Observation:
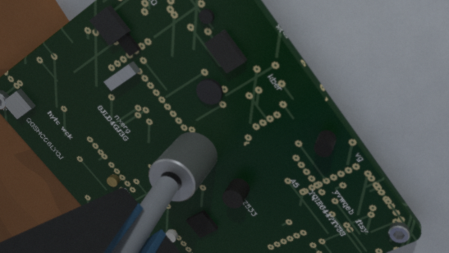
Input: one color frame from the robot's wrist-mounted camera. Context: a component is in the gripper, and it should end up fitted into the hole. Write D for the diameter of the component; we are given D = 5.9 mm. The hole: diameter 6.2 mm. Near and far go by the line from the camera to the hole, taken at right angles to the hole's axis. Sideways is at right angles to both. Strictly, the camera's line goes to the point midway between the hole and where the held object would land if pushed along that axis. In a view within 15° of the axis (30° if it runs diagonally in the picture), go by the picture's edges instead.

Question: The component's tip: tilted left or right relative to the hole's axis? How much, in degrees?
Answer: left, 5 degrees
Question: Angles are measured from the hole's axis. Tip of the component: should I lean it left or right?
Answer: Right.
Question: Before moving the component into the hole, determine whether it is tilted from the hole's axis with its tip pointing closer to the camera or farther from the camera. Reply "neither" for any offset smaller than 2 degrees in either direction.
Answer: neither
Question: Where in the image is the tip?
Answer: (167, 185)
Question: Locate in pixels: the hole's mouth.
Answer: (171, 181)
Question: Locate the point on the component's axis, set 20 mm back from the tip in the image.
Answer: (126, 247)
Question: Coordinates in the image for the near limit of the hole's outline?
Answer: (176, 174)
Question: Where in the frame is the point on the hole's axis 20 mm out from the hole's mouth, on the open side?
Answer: (124, 237)
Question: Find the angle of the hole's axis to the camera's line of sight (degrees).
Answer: 47 degrees
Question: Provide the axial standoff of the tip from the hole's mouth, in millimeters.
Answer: 1.7 mm
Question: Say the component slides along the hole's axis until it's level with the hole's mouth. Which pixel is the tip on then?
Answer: (170, 181)
